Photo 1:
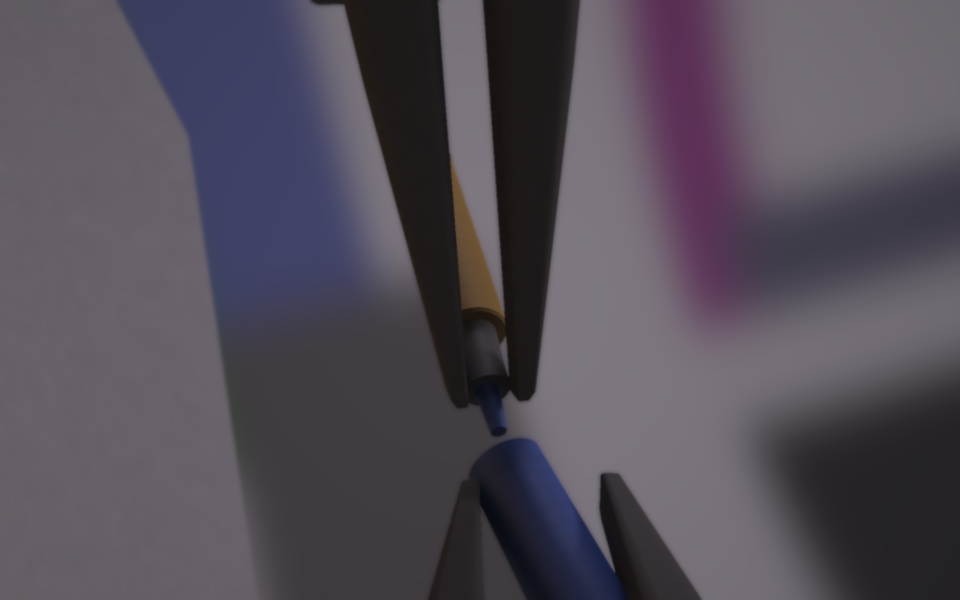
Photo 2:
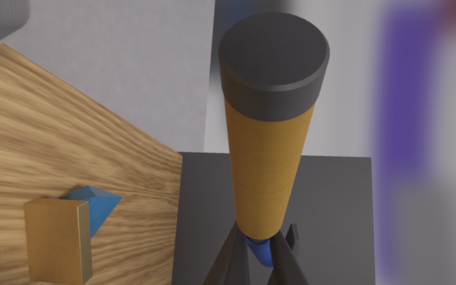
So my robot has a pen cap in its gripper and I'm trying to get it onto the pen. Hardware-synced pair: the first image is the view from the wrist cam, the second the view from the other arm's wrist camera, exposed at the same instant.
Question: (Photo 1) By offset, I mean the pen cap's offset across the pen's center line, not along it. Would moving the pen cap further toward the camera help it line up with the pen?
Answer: Yes
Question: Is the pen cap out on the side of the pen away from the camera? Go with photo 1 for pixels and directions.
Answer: Yes
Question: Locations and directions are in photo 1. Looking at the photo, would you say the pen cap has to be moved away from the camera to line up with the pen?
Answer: No
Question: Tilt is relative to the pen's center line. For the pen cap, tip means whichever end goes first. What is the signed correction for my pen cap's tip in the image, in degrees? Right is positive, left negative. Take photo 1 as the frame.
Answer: 11°
